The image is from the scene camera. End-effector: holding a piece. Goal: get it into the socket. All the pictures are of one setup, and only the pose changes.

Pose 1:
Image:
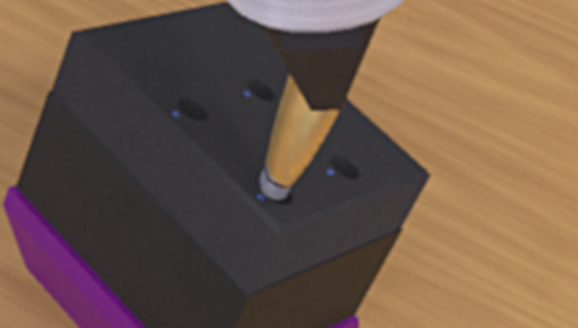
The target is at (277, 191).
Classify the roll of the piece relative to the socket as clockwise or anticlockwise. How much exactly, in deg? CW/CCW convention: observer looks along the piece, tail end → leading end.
36.7° clockwise
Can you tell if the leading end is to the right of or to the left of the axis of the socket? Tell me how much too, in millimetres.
1.5 mm left
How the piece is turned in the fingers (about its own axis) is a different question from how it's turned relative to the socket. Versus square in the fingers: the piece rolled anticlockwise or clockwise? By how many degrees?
8.0° anticlockwise

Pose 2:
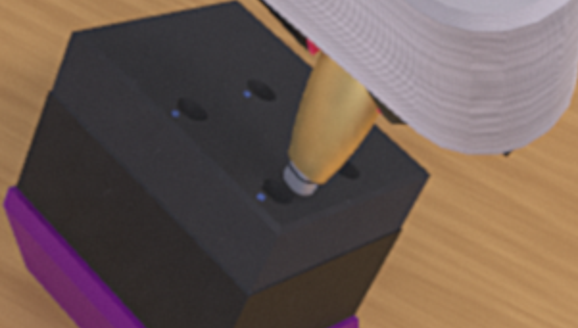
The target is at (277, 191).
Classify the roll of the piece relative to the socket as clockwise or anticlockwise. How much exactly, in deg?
8.2° clockwise
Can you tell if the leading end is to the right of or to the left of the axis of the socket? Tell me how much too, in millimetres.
4.4 mm right
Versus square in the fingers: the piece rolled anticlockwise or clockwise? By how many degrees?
9.2° clockwise

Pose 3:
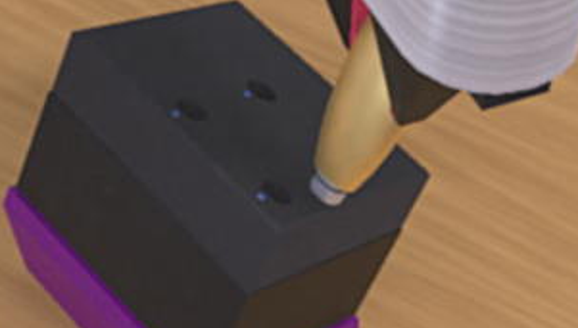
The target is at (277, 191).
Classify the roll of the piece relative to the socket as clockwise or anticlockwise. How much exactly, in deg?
0.6° anticlockwise
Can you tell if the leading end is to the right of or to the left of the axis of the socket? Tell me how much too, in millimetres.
12.5 mm right
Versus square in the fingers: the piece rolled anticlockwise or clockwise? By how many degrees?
21.6° anticlockwise

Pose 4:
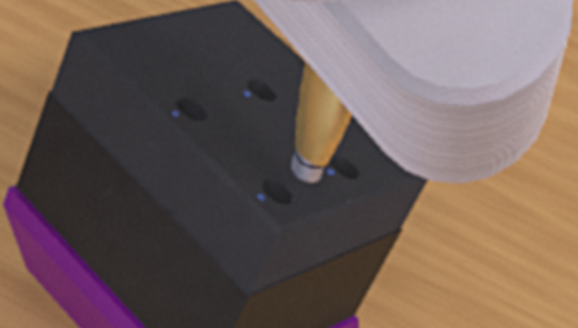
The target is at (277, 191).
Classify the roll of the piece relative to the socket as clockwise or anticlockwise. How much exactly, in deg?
27.6° clockwise
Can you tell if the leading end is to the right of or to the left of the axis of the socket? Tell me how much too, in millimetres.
4.8 mm right
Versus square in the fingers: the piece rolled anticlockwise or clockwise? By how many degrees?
29.1° clockwise

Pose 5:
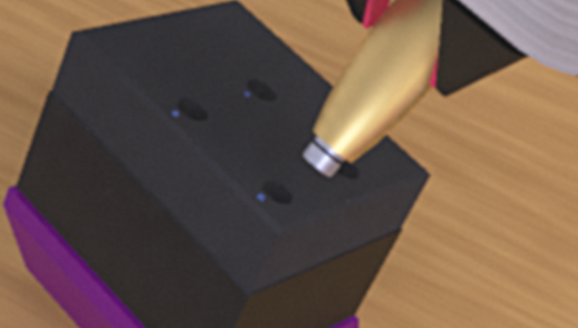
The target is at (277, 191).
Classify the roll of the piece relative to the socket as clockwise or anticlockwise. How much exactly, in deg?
0.6° clockwise
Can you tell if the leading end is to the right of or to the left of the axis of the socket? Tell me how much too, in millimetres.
6.7 mm right
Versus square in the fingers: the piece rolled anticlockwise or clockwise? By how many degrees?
0.6° clockwise

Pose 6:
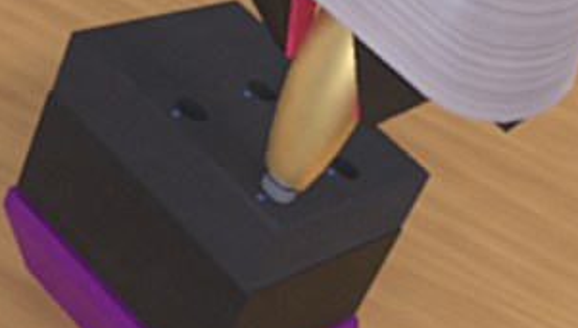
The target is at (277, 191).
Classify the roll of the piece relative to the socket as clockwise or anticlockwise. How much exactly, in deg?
0.0°
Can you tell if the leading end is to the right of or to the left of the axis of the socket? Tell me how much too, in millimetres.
0.0 mm
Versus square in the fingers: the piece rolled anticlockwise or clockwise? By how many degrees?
0.0°

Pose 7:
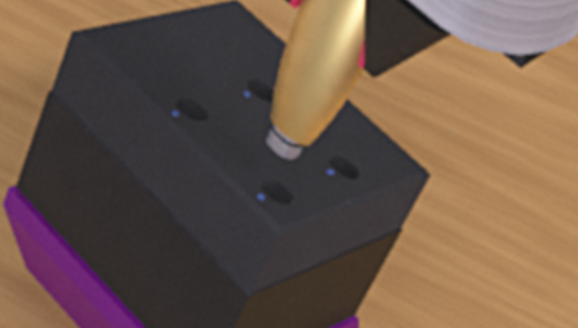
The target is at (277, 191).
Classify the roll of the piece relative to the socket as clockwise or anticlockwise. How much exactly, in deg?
0.0°
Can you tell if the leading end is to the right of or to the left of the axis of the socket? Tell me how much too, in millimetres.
4.0 mm left
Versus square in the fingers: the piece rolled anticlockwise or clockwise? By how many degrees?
0.0°

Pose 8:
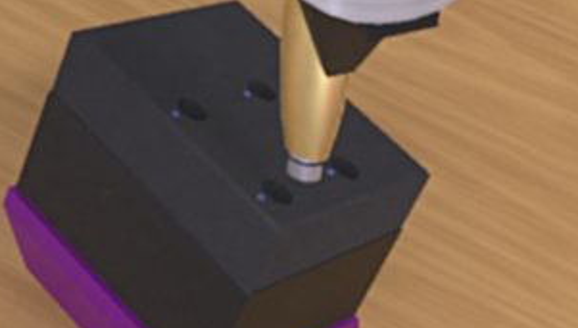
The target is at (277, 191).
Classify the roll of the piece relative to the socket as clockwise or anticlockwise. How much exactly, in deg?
7.6° clockwise
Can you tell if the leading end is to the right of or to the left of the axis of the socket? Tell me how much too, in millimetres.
4.6 mm right
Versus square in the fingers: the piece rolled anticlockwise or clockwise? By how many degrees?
20.2° anticlockwise
